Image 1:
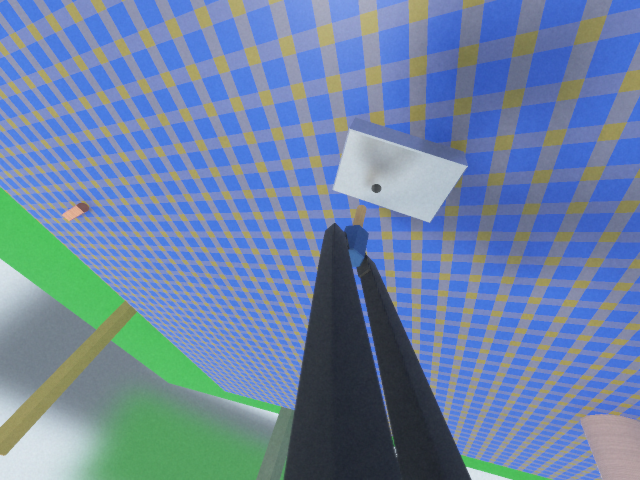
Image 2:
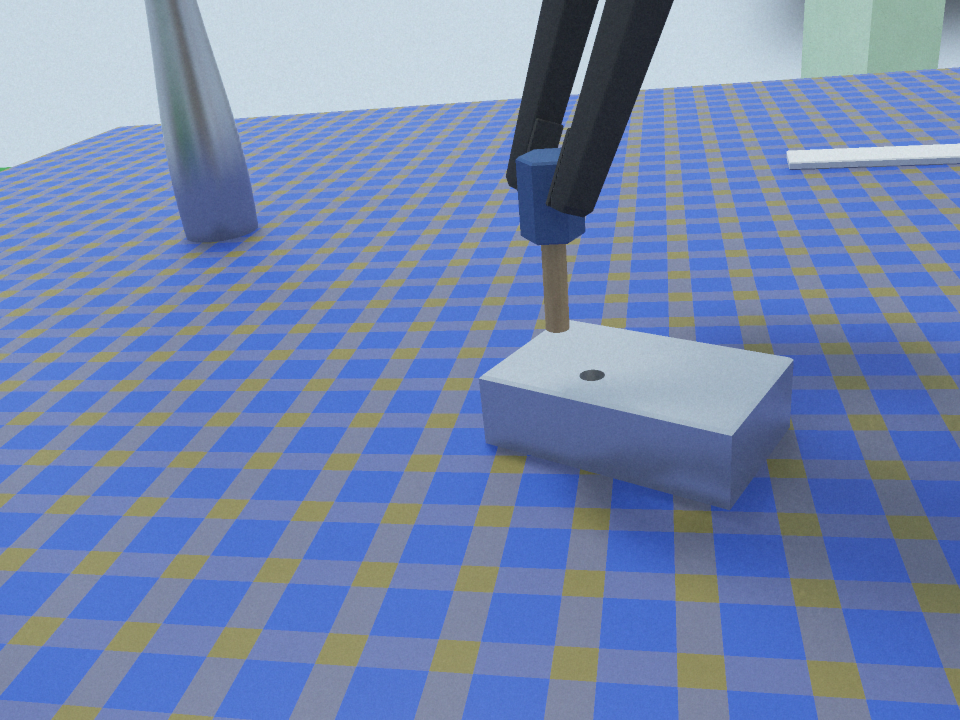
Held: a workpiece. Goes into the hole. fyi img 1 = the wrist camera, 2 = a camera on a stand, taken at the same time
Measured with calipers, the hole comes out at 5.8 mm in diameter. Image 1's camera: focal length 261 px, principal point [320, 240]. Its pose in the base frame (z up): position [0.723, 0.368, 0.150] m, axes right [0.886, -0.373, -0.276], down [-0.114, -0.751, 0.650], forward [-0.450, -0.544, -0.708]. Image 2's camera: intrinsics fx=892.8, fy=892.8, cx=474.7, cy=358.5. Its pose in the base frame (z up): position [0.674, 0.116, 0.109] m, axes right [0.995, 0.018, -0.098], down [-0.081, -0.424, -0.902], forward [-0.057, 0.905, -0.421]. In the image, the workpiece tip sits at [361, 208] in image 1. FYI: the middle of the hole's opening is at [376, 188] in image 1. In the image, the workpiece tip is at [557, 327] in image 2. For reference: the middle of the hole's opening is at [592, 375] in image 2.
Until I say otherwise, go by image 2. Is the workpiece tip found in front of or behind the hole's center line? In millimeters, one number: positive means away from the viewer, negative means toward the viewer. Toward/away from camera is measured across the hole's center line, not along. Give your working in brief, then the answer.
Image 2: tip at [557, 327], hole at [592, 375]
Image 1: tip at [361, 208], hole at [376, 188]
Let g be the gap along the axis, d the offset away from image 2's camera, and s the offset to the right in image 2
s ≈ -7.0 mm
In image 2 it looks 10.6 mm out along the axis: 0.89 g + 0.45 d + 0.01 s = 10.6
In image 1 it looks 12.0 mm out along the axis: 0.51 g - 0.79 d - 0.33 s = 12.0
Solving: g = 13.7 mm, d = -3.4 mm
So: -3.4
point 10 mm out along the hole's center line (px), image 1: [374, 198]
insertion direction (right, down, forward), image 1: [0.28, -0.65, 0.71]
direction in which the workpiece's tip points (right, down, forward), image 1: [0.26, -0.67, 0.70]
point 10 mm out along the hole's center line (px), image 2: [590, 334]
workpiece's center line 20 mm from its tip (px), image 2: [553, 240]
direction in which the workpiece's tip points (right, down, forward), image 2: [0.09, 0.89, 0.45]
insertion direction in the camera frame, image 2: [0.10, 0.90, 0.42]
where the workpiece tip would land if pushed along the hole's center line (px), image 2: [561, 383]
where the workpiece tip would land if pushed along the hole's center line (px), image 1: [365, 195]
